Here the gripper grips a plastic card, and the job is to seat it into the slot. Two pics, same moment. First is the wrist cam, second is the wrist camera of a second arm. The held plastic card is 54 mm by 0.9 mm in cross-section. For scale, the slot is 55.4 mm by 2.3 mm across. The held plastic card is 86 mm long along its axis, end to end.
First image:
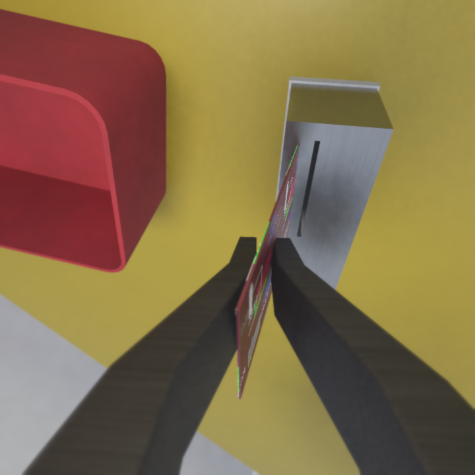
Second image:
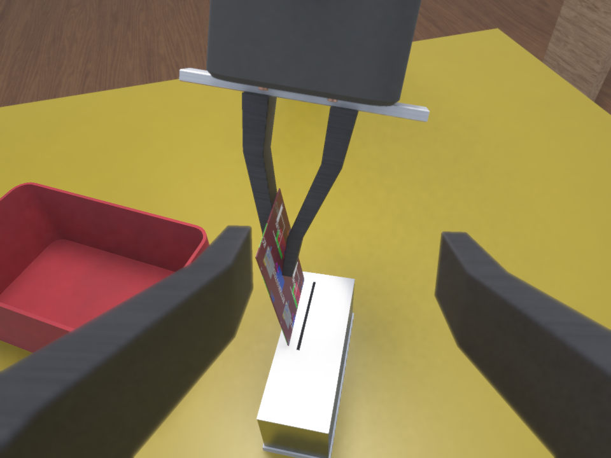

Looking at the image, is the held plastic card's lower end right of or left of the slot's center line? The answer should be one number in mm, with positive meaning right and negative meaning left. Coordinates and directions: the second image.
-7
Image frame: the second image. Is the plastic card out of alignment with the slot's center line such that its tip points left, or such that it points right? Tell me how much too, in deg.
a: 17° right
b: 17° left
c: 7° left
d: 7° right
d
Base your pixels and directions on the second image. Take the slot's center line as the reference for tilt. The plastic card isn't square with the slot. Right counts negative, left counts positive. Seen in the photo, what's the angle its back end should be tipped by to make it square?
-7°
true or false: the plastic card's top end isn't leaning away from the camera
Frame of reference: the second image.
false
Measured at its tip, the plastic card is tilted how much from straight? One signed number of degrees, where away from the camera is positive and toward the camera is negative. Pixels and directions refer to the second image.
-3°
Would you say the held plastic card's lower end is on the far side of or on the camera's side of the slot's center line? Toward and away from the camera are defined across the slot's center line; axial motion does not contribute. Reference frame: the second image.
Far side
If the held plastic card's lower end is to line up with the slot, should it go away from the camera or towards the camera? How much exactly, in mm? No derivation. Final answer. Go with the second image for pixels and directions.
2 mm towards
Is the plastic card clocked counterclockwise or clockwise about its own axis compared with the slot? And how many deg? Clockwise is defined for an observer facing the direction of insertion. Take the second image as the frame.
1° counterclockwise
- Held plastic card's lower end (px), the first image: (292, 195)
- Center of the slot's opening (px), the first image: (307, 194)
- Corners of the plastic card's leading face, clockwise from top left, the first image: (297, 145), (299, 145), (288, 235), (286, 235)
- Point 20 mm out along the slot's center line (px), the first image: (306, 222)
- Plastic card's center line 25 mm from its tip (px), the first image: (281, 229)
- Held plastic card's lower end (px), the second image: (296, 310)
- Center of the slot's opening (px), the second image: (306, 313)
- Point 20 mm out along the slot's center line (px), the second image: (305, 296)
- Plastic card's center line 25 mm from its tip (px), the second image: (289, 288)
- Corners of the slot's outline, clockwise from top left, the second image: (313, 281), (316, 282), (299, 350), (296, 349)
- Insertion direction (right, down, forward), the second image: [0.03, 0.69, 0.73]
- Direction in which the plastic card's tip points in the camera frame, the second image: [0.17, 0.70, 0.69]
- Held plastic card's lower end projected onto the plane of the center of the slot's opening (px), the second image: (296, 312)
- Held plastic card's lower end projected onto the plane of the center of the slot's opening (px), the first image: (292, 193)
